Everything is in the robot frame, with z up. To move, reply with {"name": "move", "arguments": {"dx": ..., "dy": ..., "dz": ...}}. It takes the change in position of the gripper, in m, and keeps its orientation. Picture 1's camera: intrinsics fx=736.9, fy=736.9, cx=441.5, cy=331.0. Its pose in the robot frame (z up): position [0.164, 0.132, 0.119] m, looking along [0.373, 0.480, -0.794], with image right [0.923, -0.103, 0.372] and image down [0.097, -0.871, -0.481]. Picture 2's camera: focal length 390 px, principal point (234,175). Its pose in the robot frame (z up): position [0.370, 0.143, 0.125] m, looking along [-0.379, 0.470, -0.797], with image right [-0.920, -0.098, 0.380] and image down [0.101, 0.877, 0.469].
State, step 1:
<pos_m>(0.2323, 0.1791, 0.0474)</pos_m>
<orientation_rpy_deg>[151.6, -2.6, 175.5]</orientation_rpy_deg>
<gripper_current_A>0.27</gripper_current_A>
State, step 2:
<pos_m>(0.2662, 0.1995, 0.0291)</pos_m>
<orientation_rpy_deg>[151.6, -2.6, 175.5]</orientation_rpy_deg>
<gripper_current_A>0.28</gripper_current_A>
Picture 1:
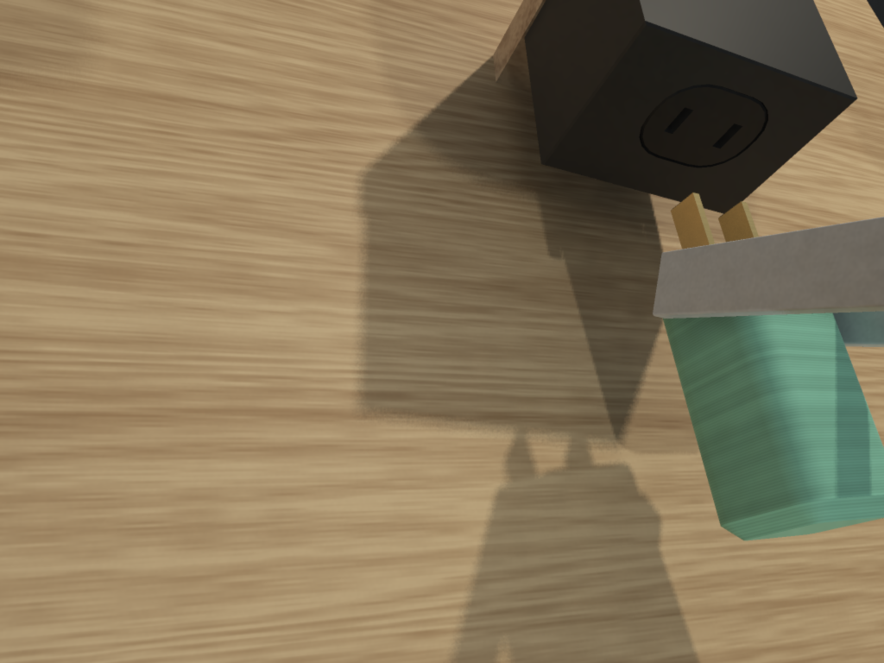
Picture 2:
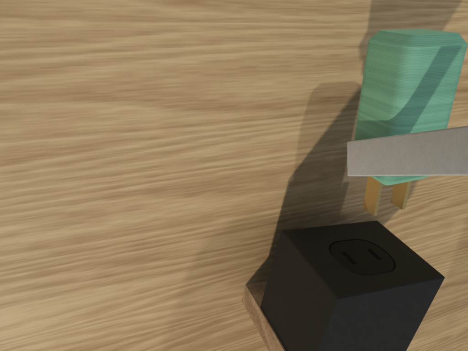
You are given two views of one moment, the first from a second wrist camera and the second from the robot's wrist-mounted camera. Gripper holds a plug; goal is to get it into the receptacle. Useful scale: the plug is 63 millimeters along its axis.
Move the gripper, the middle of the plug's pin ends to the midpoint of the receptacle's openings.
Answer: {"name": "move", "arguments": {"dx": 0.0048, "dy": 0.0204, "dz": 0.0012}}
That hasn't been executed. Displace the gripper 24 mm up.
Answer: {"name": "move", "arguments": {"dx": 0.0000, "dy": 0.0000, "dz": 0.0240}}
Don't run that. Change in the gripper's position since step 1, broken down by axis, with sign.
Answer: (0.0339, 0.0204, -0.0183)
